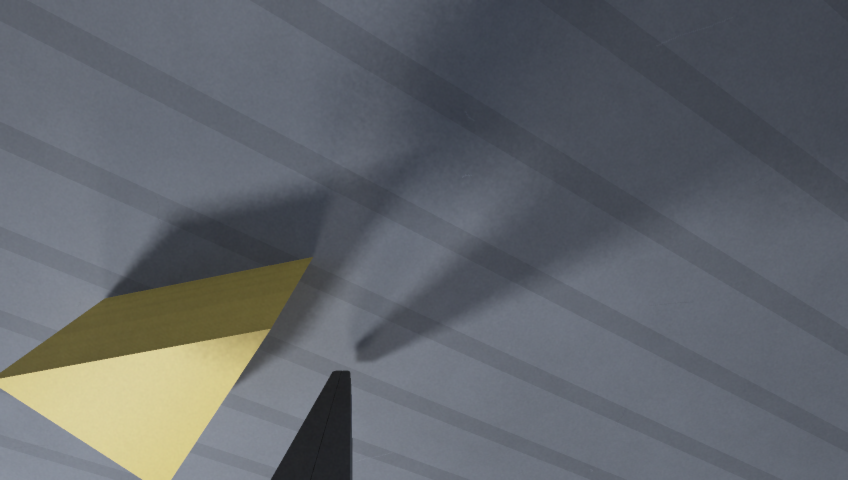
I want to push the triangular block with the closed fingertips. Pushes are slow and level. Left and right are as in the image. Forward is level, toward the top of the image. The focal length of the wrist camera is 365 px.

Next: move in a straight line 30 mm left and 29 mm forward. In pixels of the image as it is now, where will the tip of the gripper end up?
[222, 297]

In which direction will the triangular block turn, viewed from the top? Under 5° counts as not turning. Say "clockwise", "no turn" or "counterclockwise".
counterclockwise
